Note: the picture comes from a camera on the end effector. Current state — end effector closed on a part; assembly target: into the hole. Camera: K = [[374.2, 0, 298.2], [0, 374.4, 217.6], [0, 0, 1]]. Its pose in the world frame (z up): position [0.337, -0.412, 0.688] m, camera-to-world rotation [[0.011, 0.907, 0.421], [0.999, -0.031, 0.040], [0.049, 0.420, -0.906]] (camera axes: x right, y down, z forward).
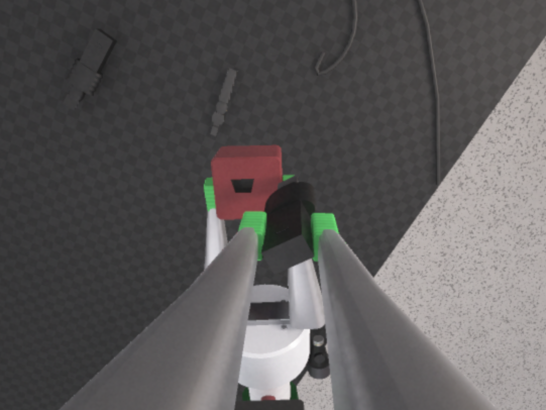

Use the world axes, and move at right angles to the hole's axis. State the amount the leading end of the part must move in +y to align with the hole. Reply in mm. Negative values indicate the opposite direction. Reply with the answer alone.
-27.0
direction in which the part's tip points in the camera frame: [-0.01, -0.41, 0.91]
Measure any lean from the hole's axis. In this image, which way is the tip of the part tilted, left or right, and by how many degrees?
Right, 2 degrees
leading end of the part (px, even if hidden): (290, 184)
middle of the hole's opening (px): (242, 185)
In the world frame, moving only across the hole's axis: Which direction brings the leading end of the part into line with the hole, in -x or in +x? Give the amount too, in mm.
1.4 mm +x
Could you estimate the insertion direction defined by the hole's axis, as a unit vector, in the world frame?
[0.04, 0.00, -1.00]
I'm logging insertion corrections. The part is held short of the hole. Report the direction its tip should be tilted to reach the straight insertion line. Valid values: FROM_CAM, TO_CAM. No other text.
FROM_CAM
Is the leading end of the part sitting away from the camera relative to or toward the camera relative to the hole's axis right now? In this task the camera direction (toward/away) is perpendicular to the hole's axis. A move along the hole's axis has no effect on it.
toward
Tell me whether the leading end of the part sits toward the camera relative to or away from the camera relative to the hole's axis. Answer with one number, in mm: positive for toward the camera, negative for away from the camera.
5.5
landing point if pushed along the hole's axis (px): (289, 182)
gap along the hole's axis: 3.3 mm
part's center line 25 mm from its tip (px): (289, 200)
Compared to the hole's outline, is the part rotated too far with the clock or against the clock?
against
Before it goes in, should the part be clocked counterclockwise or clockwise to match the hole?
clockwise
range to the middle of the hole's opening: 21.8 cm
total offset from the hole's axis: 27.1 mm
